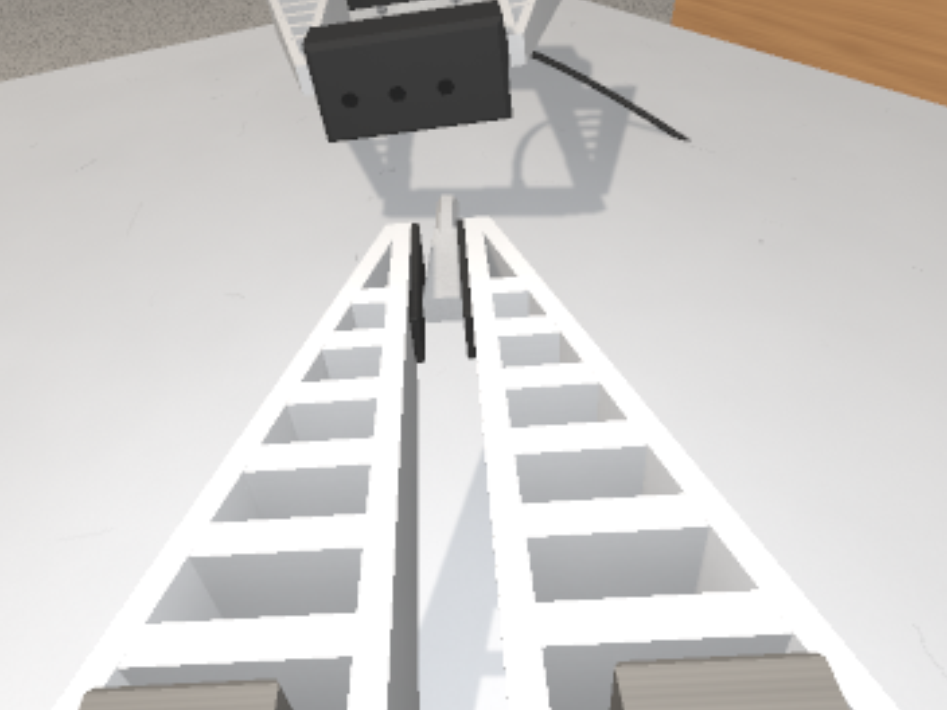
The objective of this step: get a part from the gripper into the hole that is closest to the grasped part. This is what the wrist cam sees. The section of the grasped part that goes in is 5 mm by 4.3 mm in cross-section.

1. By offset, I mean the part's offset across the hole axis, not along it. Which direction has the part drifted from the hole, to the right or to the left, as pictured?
It has drifted to the left.
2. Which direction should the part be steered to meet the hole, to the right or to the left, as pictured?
It should be steered to the right.
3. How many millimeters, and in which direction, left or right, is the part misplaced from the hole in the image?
1.4 mm, left
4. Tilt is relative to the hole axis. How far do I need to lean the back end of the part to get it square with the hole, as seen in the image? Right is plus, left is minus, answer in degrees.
3.7°
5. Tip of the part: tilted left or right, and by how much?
Right by 3.7°
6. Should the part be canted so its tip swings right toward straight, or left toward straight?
Left
